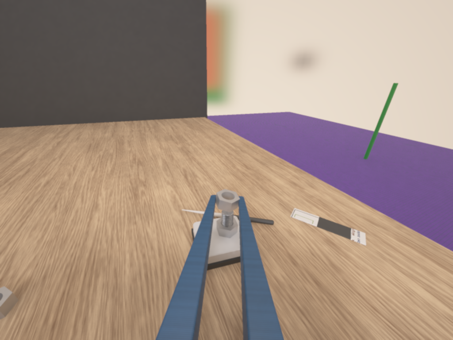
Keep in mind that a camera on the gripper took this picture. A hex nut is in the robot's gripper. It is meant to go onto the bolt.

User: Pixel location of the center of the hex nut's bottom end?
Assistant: (226, 204)

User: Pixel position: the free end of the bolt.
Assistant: (227, 211)

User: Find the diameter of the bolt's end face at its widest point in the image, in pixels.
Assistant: 12

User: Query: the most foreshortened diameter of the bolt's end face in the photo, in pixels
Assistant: 8

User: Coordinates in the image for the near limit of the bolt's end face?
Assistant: (227, 215)

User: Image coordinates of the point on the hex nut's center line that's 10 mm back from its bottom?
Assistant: (228, 195)

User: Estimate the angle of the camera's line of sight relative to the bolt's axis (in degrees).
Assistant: 50.8

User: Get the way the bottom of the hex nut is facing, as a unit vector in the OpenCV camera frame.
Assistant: [-0.16, 0.88, 0.44]

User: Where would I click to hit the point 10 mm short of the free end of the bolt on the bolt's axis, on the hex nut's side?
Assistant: (228, 202)

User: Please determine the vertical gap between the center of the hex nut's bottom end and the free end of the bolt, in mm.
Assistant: 9.8

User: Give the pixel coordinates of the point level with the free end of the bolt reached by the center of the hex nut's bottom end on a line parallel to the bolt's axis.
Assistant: (225, 213)

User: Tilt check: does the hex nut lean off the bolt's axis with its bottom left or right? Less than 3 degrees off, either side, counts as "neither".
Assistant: Left

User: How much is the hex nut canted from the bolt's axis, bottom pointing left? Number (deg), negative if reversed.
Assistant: 7.3

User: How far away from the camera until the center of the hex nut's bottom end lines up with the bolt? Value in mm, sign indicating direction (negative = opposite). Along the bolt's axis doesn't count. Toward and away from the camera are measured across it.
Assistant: 2.6

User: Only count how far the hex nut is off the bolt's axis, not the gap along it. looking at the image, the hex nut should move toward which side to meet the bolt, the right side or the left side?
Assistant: the right side

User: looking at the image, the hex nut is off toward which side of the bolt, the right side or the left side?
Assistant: the left side

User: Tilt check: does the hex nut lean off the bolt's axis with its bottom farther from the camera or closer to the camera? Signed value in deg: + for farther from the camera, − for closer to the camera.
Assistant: -0.4
